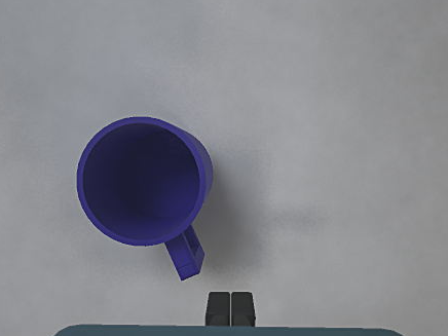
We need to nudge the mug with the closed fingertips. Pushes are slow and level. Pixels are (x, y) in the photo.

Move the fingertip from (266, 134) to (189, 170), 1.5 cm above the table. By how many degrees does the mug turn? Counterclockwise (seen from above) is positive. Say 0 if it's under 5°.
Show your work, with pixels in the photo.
In the photo, it goes mostly left.
The center of mass is at (161, 185). Projected to the push's height, it's at (165, 183).
The push's line passes through the center of mass.
Pushing left, through the center of mass, slides it with almost no turn.
Answer: 0
